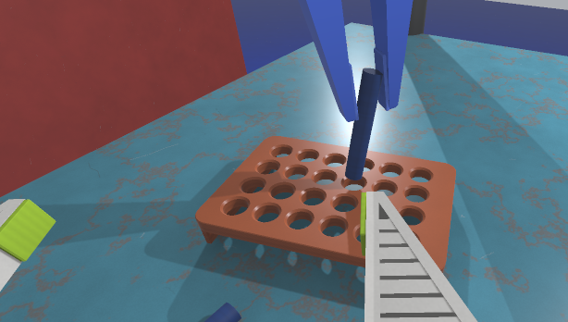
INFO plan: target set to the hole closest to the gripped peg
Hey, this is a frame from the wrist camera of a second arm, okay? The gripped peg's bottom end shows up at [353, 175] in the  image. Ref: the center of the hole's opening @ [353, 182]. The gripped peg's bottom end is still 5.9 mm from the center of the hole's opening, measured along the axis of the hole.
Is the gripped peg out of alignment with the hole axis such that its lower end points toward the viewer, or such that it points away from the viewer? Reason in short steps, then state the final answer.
Lower end at [353, 175]
50 mm back along its center line: [367, 99]
If it were straight, that would be at [352, 102]
The difference has a component of 3.8 px away from the viewer
At about 0.81 px/mm, that's 3.8 / 0.81 = 4.7 mm
Its upper end leans asin(4.7 / 50) = 5° that way, so its lower end points toward the viewer
=> toward
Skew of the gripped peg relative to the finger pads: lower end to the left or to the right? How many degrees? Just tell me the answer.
19° left
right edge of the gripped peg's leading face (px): [362, 176]
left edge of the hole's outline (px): [342, 182]
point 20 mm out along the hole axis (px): [353, 156]
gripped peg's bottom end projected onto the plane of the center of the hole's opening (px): [353, 182]
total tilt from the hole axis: 11°
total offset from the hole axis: 0.6 mm
